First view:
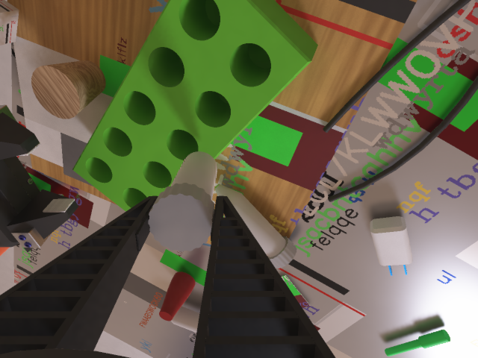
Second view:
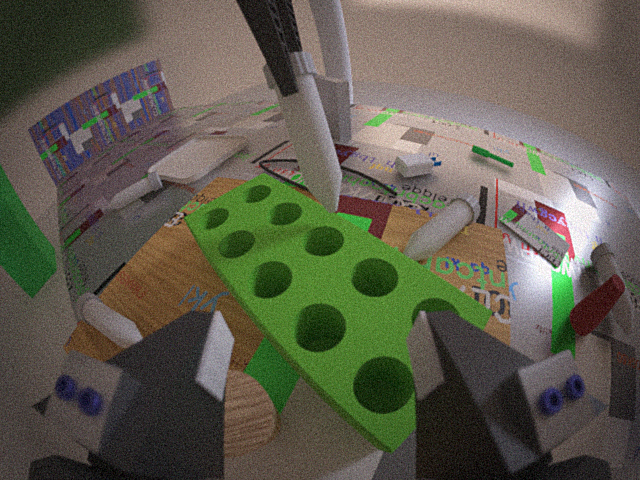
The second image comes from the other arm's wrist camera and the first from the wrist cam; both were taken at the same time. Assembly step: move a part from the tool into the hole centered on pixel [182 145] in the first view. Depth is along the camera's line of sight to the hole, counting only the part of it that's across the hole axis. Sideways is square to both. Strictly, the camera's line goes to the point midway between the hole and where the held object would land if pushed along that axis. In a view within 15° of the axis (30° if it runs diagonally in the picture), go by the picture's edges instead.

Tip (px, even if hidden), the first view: [203, 159]
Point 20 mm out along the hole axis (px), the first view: [170, 158]
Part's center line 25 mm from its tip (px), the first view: [199, 169]
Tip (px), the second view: [332, 211]
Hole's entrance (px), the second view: [322, 240]
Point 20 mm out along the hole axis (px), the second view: [319, 215]
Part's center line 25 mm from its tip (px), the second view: [322, 175]
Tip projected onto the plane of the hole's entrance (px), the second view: [333, 219]
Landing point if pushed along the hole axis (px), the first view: [206, 154]

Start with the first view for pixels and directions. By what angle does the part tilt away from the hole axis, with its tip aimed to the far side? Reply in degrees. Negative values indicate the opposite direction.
+20.5

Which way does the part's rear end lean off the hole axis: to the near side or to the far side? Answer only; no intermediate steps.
Near side

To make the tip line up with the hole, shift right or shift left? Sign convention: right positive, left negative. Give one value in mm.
-19

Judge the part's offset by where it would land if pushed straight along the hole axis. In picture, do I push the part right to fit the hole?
No

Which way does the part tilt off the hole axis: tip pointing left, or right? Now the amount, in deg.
4.2° left

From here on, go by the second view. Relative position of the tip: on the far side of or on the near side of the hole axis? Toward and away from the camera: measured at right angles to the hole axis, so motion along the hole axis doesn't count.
Far side

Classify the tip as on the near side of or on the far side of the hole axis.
Far side

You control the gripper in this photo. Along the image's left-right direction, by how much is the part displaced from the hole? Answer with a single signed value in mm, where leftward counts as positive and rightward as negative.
-8 mm

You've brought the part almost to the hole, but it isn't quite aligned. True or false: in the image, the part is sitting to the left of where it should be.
False
